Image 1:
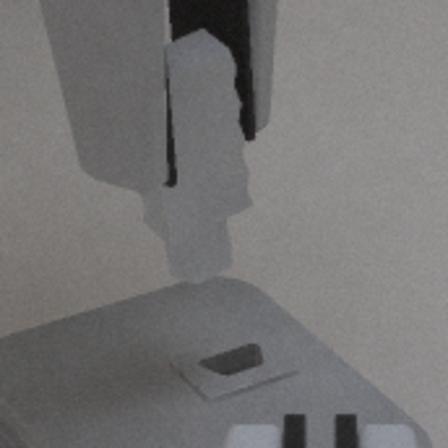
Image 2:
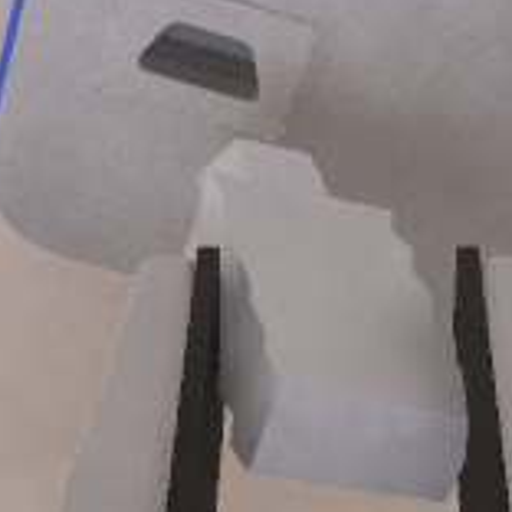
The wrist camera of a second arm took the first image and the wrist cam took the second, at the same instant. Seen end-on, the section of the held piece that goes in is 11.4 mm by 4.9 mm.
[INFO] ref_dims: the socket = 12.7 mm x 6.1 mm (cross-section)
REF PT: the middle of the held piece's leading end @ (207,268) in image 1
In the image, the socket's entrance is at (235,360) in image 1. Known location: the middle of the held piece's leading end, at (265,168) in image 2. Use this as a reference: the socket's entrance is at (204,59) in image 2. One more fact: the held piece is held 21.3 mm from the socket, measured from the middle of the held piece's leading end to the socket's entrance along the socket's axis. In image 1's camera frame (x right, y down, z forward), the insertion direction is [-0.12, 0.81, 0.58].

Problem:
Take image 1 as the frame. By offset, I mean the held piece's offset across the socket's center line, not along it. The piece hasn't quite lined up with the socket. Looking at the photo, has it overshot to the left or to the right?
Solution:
It has overshot to the left.
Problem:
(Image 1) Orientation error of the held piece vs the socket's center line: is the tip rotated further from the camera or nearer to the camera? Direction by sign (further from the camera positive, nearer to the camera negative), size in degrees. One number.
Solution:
+9
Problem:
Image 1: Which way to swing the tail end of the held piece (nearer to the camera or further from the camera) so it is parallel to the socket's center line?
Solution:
Further
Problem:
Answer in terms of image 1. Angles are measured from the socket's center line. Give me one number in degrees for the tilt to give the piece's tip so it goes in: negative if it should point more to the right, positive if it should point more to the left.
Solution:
+11°
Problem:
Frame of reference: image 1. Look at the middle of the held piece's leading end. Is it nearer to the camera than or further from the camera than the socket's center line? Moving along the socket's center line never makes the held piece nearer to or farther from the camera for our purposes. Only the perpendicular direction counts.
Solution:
Nearer
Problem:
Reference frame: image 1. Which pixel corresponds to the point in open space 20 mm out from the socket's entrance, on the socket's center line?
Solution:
(246,263)
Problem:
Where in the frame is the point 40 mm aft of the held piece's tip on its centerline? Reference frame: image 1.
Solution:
(174,62)
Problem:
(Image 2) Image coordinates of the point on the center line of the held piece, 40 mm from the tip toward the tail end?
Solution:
(363,437)
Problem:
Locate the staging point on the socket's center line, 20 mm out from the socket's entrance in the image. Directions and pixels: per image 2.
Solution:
(180,136)
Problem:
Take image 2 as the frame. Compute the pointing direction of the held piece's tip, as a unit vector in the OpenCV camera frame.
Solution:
[-0.20, -0.47, 0.86]
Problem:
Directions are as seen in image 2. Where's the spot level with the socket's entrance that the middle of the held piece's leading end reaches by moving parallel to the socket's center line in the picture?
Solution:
(280,82)
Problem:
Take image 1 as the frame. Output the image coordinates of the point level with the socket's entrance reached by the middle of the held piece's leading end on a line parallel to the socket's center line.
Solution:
(197,373)
